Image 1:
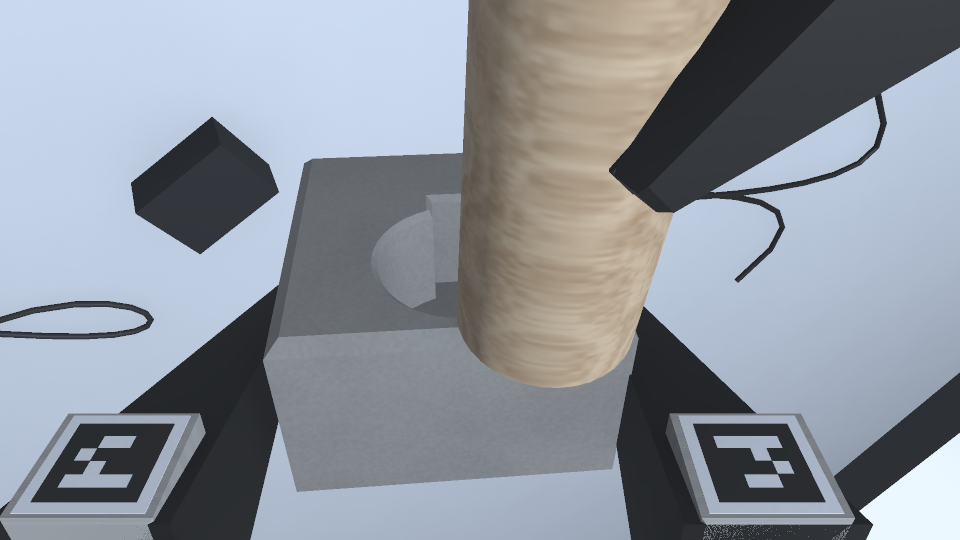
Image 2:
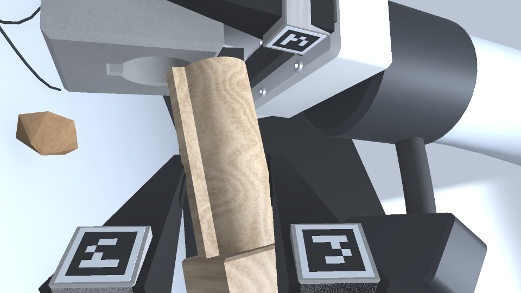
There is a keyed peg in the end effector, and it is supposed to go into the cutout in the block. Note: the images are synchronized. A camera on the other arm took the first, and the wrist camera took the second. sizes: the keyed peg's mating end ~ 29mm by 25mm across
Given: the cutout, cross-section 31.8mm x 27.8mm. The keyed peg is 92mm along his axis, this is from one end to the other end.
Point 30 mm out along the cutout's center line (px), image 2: [162, 150]
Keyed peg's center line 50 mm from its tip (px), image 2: [239, 206]

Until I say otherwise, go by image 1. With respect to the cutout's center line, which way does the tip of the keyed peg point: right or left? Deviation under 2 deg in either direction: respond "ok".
Left

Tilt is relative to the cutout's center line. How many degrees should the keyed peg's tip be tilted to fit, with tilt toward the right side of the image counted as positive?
3°
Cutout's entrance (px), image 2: [160, 72]
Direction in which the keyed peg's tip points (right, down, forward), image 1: [-0.05, 0.70, 0.71]
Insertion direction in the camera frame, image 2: [-0.07, -0.98, 0.18]

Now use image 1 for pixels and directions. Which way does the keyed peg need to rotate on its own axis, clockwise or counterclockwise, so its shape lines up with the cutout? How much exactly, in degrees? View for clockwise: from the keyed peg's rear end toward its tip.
Counterclockwise, 11 deg

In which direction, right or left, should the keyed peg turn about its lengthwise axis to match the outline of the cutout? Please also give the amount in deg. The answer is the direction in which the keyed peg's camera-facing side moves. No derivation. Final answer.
Right, 11 deg
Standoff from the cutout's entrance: 0.002 m
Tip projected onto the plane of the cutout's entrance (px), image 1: [544, 326]
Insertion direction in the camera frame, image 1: [-0.01, 0.78, 0.62]
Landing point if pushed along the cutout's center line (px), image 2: [211, 65]
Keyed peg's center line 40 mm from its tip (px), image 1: [590, 53]
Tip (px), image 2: [212, 71]

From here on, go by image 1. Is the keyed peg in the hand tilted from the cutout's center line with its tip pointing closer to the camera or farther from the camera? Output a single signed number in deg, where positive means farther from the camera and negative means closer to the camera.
7
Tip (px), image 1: [545, 314]
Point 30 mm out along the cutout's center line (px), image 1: [462, 78]
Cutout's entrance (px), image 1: [463, 256]

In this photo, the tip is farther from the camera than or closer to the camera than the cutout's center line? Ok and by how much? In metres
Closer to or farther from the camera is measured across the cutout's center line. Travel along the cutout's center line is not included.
Closer, 0.016 m

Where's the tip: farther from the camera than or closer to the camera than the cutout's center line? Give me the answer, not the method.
Closer
